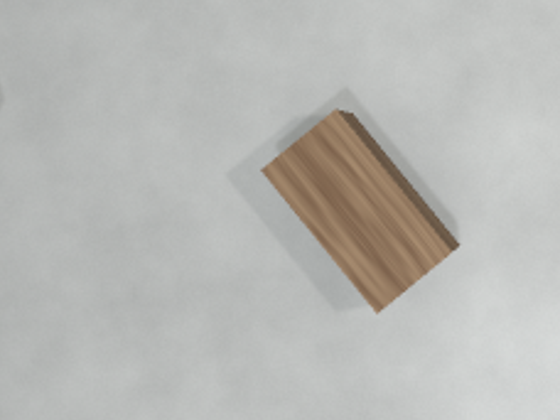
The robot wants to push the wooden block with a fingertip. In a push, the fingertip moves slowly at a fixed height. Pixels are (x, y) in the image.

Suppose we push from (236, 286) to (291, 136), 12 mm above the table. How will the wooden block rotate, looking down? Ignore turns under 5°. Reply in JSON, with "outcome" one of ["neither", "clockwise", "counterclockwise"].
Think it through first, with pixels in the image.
In the image, it goes mostly up.
The center of mass is at (364, 209).
The push's line passes left of the center of mass.
Pushing up, left of the center of mass, turns it clockwise.
Answer: {"outcome": "clockwise"}
